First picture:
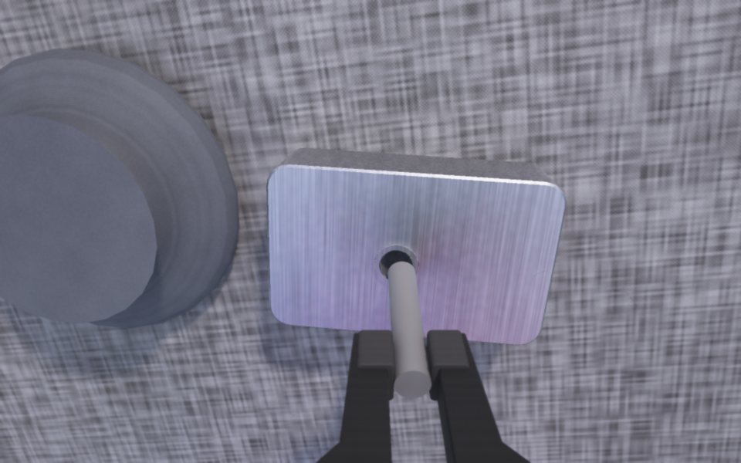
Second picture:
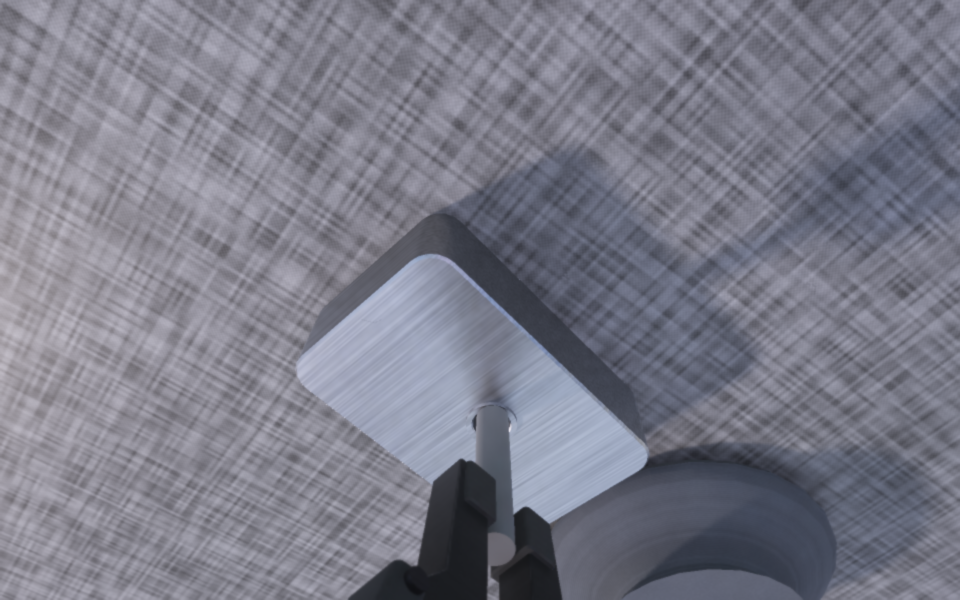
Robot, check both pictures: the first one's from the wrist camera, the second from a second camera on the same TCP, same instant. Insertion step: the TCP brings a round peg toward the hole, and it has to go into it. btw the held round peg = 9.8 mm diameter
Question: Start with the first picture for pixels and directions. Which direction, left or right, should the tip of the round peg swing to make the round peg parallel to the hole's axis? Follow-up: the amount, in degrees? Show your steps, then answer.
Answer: Tip at (401, 273)
50 mm back along its center line: (411, 372)
If it were straight, that would be at (396, 355)
The difference has a component of 16.3 px right
At about 3.76 px/mm, that's 16.3 / 3.76 = 4.3 mm
Its tail end leans asin(4.3 / 50) = 5° that way, so its tip points left
So: Right, 5 degrees
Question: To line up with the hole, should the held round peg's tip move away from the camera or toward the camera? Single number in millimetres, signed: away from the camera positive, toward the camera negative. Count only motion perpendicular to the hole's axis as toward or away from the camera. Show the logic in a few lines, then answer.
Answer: The first picture: tip at (401, 273), hole at (396, 265)
The second picture: tip at (492, 419), hole at (491, 425)
Let g be the gap along the axis, d the offset away from the first picture's camera, and s the offset to the right in the first picture
s ≈ 2.1 mm
In the first picture it looks 2.5 mm out along the axis: 0.42 g + 0.91 d - 0.01 s = 2.5
In the second picture it looks -1.8 mm out along the axis: 0.66 g - 0.52 d - 0.54 s = -1.8
Solving: g = 0.9 mm, d = 2.4 mm
So: -2.4
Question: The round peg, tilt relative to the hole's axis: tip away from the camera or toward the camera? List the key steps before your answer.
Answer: If it were straight, the round peg would be seen about 26° from end-on
It's seen about 32° from end-on
Its tail end leans 32 - 26 = 6° away from the camera, so its tip points toward the camera
So: Toward
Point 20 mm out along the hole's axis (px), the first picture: (394, 292)
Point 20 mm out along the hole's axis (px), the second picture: (490, 472)
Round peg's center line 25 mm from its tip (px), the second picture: (493, 469)
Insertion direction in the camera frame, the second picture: [0.03, -0.50, 0.86]
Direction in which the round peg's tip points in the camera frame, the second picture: [0.01, -0.38, 0.93]
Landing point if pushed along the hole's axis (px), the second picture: (492, 417)
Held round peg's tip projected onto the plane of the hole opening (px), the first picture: (401, 272)
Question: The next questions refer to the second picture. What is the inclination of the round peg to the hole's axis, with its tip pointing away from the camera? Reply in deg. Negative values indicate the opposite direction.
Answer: 8
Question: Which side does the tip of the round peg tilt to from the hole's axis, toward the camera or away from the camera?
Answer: Away
